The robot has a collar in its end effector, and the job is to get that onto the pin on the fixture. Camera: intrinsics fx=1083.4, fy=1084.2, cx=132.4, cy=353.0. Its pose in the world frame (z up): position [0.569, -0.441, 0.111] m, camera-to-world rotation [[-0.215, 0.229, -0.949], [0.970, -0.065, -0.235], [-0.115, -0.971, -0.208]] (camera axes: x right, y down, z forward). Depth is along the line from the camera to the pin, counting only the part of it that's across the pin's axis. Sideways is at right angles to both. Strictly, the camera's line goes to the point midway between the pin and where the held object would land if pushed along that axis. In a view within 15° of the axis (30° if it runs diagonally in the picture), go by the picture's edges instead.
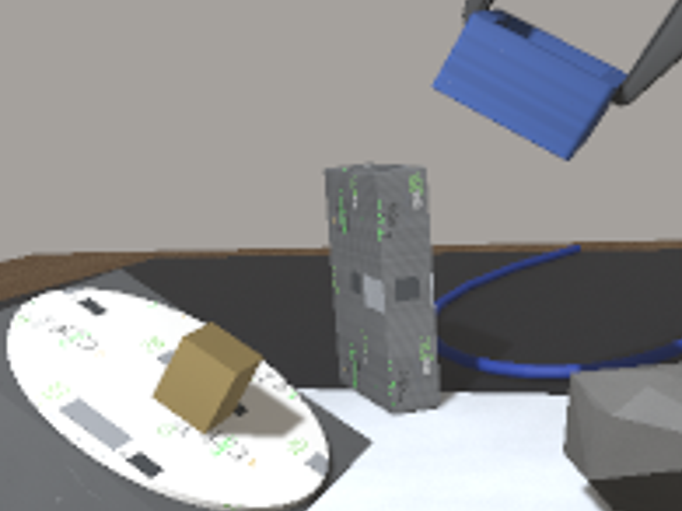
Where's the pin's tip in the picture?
(223, 347)
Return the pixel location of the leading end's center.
(511, 115)
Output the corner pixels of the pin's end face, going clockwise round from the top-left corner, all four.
(182, 336), (211, 321), (263, 357), (237, 374)
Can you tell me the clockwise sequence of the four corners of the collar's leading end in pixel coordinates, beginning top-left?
(429, 86), (462, 74), (586, 141), (568, 162)
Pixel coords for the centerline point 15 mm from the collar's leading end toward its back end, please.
(544, 60)
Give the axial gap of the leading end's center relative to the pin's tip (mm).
89.5 mm
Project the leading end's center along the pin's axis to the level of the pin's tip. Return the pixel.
(341, 392)
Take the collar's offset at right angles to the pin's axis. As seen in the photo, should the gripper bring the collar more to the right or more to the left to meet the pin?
It should bring it more to the left.
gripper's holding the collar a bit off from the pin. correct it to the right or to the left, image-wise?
to the left
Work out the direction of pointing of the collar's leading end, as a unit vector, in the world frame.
[-0.20, -0.53, -0.83]
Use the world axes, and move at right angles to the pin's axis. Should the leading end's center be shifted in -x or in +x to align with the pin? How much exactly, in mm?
Hard to tell from this view: probably between 10.0 mm +x and 20.0 mm +x. A closer look or another angle would help.
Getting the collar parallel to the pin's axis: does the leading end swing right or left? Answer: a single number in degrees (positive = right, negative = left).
0
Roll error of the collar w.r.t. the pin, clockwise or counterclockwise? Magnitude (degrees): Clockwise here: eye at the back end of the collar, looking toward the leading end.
counterclockwise, 3°
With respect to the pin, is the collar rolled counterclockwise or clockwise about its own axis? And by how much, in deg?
counterclockwise, 3°
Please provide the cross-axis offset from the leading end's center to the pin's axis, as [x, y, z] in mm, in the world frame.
[11.4, -31.3, 18.1]
